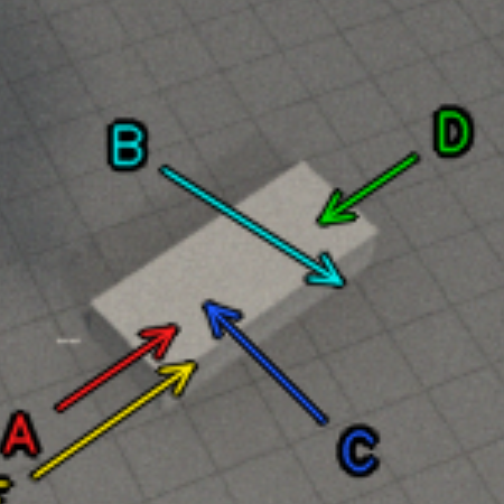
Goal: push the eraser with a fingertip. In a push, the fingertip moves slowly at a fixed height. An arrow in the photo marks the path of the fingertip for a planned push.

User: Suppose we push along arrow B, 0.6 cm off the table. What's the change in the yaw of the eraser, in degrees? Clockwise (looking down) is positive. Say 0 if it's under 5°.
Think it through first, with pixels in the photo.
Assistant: The push goes from (164, 170) to (339, 282).
In the photo, it goes mostly right.
The center of mass is at (234, 283).
The push's line passes above the center of mass.
Pushing right, above the center of mass, turns it clockwise.
Answer: 50
